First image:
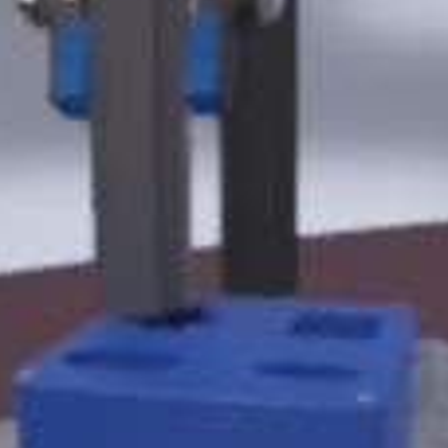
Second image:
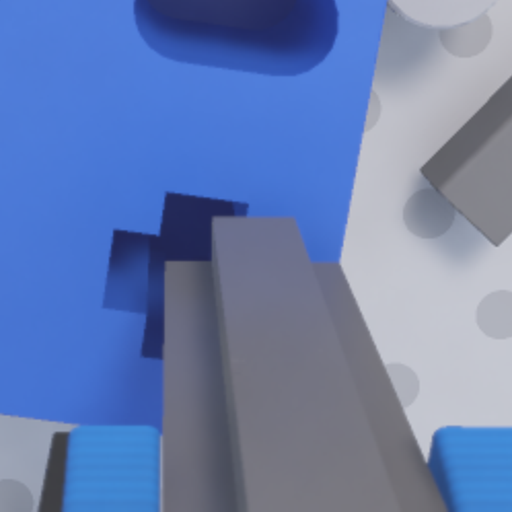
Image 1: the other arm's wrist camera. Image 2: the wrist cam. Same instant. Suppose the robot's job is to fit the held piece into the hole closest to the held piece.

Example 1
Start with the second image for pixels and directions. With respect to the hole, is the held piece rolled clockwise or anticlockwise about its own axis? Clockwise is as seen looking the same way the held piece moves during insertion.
anticlockwise

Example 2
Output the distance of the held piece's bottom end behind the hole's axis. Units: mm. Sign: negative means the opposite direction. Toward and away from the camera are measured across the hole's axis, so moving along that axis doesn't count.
4

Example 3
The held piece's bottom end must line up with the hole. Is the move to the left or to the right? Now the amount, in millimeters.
left, 9 mm

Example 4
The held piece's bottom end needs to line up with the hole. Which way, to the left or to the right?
left
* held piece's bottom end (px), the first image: (144, 306)
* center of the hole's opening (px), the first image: (173, 316)
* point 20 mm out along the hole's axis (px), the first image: (171, 257)
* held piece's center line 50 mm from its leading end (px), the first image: (141, 155)
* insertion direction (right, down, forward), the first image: [0.00, 0.95, 0.31]
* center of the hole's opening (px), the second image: (194, 280)
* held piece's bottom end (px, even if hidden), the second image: (251, 298)
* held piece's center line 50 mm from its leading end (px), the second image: (278, 441)
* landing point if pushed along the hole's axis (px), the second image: (249, 292)
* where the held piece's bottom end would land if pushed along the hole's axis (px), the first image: (145, 314)

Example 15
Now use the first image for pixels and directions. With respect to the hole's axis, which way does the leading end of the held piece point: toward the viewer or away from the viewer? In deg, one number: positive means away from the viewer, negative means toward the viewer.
0

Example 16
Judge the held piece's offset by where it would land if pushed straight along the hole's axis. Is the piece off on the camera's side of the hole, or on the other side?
the other side
